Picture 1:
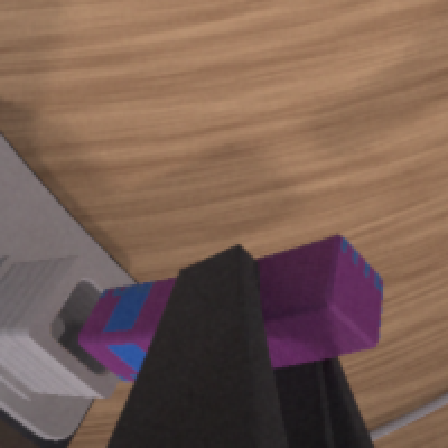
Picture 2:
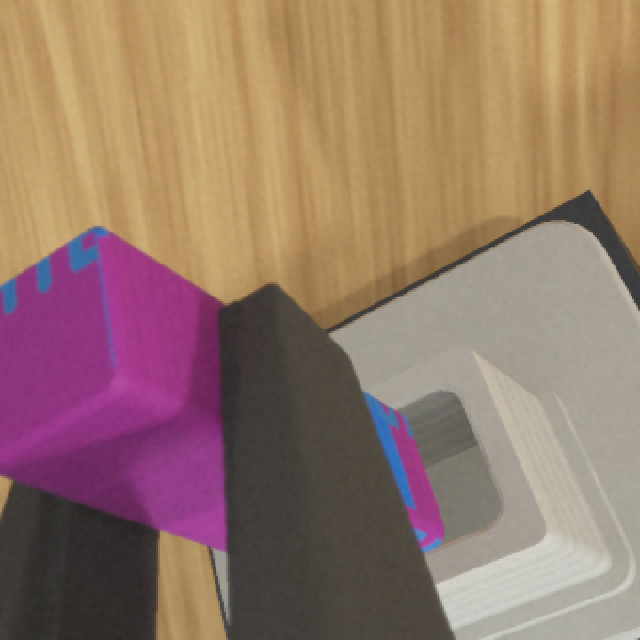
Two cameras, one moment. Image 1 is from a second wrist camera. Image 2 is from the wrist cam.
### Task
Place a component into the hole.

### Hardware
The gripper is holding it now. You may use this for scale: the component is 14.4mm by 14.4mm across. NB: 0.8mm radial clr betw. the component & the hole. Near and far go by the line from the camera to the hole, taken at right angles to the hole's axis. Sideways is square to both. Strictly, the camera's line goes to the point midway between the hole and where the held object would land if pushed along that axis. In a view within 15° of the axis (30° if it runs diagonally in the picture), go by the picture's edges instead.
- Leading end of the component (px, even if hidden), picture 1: (114, 335)
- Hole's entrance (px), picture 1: (93, 327)
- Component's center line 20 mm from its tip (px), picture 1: (200, 325)
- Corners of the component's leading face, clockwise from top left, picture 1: (104, 289), (148, 330), (125, 381), (76, 340)
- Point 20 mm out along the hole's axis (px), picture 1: (168, 322)
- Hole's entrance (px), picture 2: (414, 474)
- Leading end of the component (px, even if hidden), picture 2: (367, 500)
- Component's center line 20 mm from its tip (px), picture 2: (261, 449)
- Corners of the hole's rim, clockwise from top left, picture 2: (334, 437), (451, 381), (505, 516), (375, 570)
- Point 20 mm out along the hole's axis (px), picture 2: (326, 433)
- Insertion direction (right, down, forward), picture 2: [0.59, 0.40, 0.70]
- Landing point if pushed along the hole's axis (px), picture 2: (411, 517)
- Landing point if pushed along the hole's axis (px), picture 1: (77, 336)

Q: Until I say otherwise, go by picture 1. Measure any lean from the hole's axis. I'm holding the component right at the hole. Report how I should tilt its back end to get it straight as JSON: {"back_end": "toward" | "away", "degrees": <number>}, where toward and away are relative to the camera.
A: {"back_end": "toward", "degrees": 2}

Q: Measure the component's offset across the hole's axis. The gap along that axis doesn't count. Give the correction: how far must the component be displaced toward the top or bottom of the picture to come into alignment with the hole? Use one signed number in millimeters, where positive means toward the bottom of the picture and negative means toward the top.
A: -1.9 mm

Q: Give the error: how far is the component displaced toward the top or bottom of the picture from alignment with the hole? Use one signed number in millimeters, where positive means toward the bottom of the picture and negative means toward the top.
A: +1.9 mm

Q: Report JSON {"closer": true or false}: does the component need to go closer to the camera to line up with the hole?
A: {"closer": false}

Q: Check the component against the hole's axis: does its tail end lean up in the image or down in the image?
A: Up

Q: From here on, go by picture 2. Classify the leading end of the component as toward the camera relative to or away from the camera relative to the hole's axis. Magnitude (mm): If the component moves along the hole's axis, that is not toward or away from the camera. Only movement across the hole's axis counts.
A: 1.4 mm toward

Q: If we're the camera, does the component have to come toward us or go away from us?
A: away from us
